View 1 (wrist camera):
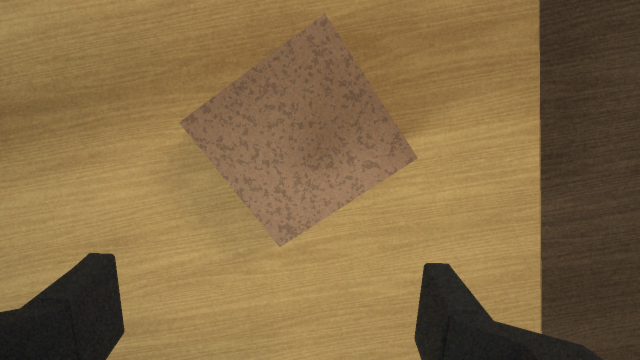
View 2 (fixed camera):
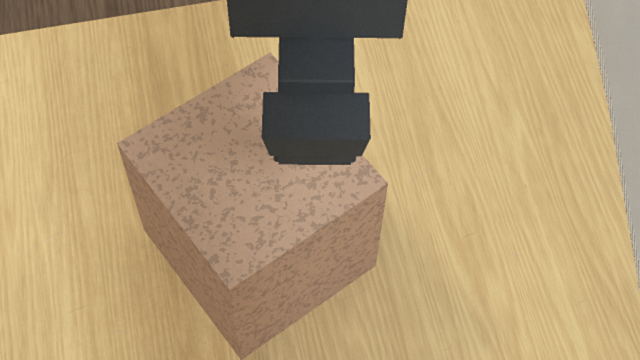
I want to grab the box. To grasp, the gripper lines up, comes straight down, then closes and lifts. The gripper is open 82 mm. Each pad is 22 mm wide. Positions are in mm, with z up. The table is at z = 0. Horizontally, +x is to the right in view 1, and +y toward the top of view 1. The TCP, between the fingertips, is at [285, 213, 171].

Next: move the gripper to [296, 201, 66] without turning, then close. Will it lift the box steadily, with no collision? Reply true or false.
false

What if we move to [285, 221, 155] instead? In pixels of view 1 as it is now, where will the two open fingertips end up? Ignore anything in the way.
[140, 240] and [408, 248]

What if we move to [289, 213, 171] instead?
[135, 294] and [433, 302]

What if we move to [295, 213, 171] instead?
[156, 294] and [453, 302]

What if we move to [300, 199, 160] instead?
[191, 313] and [453, 320]

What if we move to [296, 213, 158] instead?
[175, 270] and [443, 278]

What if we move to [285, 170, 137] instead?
[178, 339] and [389, 344]

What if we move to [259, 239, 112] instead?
[114, 151] and [322, 158]
